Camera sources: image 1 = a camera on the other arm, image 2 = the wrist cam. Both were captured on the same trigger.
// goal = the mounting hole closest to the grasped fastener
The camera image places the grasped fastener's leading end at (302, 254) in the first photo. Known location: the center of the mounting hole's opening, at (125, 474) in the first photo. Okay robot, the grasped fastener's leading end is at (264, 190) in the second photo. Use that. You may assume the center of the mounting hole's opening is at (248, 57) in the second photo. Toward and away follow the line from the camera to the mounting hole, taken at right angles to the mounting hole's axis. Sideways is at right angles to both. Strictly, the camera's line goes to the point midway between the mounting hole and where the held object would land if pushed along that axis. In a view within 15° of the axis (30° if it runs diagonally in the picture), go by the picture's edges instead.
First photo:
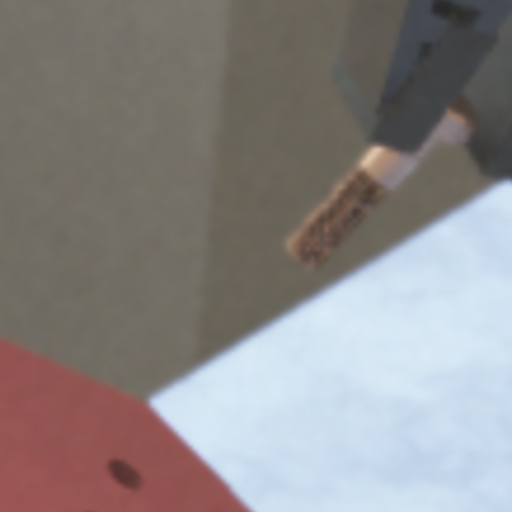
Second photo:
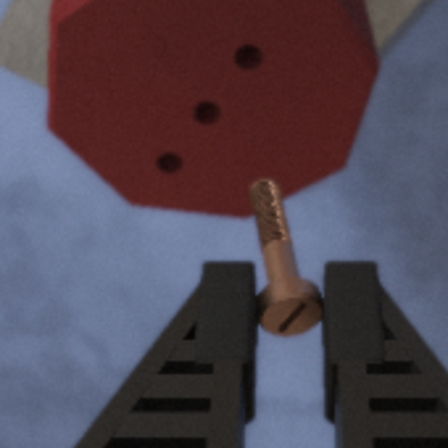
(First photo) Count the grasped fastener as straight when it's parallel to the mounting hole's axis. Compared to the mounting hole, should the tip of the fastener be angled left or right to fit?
Right.

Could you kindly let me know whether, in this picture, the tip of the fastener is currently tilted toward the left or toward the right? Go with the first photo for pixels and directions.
The tip is tilted toward the left.

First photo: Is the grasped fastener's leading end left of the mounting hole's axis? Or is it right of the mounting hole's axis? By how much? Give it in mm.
right, 0.4 mm

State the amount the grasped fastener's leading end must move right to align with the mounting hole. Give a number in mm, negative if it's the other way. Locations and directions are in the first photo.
-0.4

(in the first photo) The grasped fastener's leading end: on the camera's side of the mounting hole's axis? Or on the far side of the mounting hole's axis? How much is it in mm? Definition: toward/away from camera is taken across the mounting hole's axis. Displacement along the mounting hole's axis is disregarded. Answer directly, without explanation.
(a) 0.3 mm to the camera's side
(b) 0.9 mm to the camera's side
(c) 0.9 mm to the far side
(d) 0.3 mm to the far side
c

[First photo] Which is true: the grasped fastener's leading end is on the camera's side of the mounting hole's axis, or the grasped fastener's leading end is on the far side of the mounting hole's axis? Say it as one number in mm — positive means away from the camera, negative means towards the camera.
0.9

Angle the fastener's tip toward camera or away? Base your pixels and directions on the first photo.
away

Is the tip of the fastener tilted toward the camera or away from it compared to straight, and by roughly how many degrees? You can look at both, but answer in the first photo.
Toward the camera, 3°
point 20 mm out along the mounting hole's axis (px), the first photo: (235, 334)
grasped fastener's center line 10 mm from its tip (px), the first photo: (371, 181)
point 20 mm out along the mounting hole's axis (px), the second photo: (253, 141)
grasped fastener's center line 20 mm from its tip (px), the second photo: (290, 309)
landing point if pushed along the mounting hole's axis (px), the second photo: (254, 55)
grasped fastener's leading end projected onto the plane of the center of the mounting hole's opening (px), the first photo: (130, 473)

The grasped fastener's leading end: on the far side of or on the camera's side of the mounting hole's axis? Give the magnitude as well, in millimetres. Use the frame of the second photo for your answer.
camera's side, 0.4 mm
